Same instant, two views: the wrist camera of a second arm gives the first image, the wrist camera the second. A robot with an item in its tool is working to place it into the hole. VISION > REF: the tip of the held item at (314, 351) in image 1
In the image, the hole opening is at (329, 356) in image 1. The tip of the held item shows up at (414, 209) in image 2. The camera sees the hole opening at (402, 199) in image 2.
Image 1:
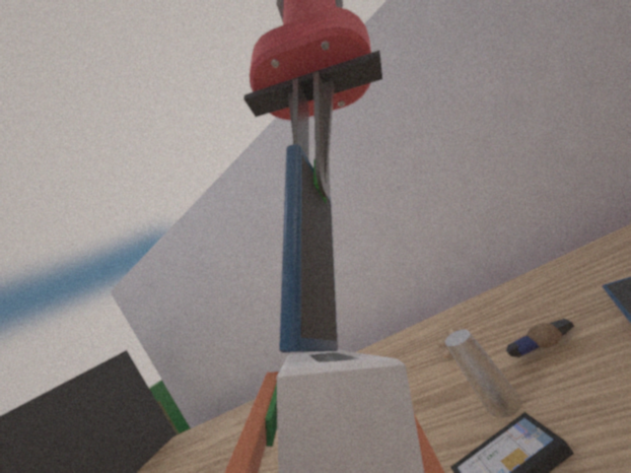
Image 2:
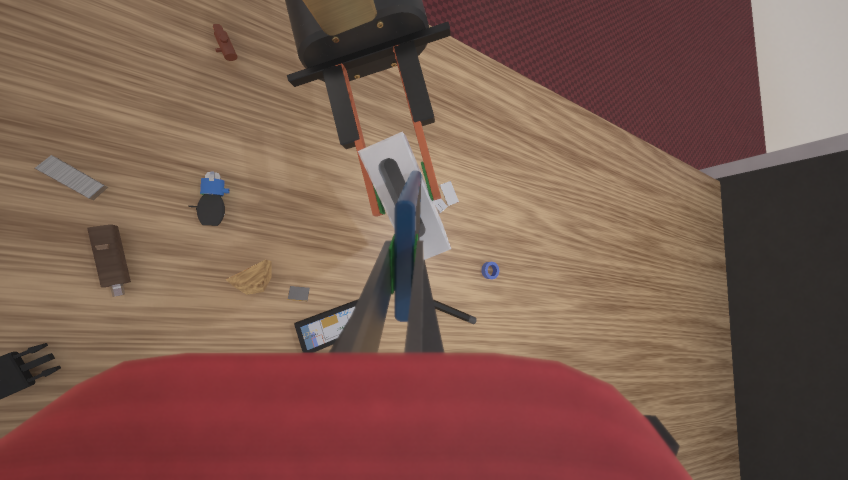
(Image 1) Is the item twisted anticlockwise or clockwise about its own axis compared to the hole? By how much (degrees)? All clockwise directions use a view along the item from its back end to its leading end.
25° clockwise

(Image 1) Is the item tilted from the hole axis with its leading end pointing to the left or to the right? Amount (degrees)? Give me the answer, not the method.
3° left

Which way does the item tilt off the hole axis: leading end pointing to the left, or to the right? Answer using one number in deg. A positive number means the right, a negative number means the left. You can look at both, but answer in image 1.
-3

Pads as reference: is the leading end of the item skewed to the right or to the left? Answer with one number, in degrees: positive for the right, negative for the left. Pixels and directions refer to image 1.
0

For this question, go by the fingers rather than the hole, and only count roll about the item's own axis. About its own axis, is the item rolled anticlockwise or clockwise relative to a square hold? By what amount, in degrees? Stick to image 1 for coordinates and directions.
2° clockwise

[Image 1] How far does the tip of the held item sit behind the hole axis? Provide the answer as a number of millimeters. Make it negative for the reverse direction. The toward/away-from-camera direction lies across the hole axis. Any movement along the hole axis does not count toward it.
+9

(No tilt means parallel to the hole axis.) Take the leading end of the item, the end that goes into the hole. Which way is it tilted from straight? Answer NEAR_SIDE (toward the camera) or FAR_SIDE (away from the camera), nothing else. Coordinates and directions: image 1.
NEAR_SIDE

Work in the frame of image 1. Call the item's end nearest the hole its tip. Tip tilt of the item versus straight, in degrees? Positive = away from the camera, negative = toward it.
-2°

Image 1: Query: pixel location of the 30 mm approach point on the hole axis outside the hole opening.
(323, 284)

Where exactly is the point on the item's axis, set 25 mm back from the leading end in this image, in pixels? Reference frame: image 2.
(413, 219)

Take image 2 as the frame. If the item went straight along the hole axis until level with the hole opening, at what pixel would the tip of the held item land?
(414, 209)

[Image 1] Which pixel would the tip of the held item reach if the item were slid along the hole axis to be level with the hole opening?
(314, 356)

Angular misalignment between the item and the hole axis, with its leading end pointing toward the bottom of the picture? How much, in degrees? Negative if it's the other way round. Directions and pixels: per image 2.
-3

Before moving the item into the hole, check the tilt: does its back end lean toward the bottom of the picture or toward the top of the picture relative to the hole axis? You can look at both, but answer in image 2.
Down

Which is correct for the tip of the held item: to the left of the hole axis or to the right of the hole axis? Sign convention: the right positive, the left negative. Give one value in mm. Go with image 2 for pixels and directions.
+9

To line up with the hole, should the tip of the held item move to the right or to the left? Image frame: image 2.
Left
